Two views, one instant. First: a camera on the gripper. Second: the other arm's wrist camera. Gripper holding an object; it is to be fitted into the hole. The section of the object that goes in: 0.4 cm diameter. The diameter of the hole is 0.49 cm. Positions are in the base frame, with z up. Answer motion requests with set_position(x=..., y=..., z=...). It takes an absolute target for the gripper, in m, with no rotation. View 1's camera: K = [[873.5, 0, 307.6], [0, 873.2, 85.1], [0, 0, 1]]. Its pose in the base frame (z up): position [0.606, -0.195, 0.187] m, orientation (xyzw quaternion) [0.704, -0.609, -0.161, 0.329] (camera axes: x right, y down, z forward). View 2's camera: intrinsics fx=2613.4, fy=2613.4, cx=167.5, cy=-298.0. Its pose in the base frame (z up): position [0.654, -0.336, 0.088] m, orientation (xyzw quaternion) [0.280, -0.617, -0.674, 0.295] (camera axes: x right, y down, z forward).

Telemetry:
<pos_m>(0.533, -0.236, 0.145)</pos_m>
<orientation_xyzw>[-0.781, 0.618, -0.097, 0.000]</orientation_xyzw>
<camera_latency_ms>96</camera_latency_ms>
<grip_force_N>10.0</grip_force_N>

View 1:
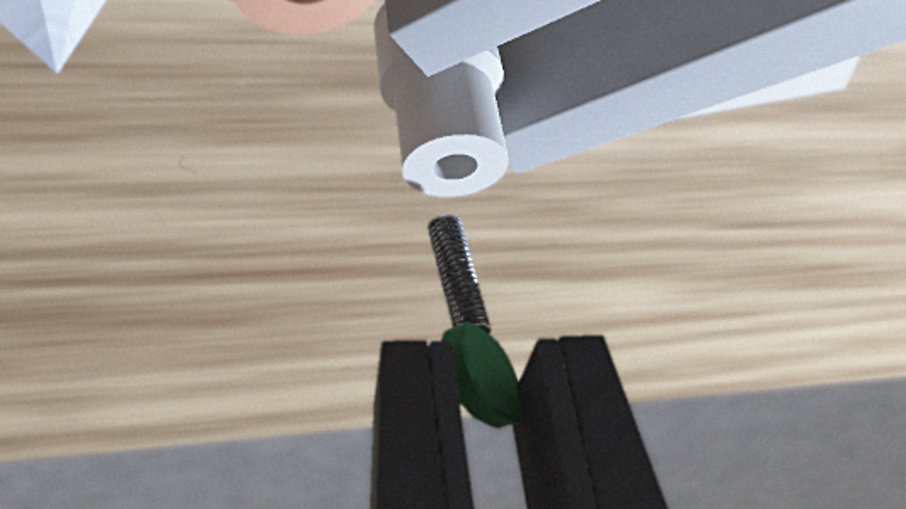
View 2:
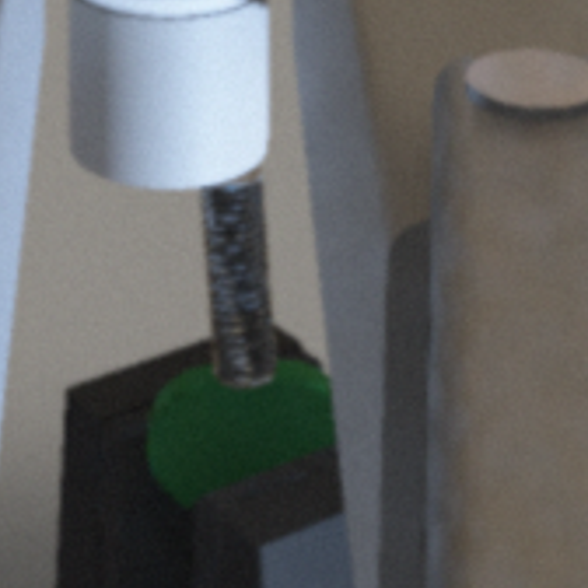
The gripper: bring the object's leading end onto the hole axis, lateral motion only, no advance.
set_position(x=0.538, y=-0.236, z=0.146)
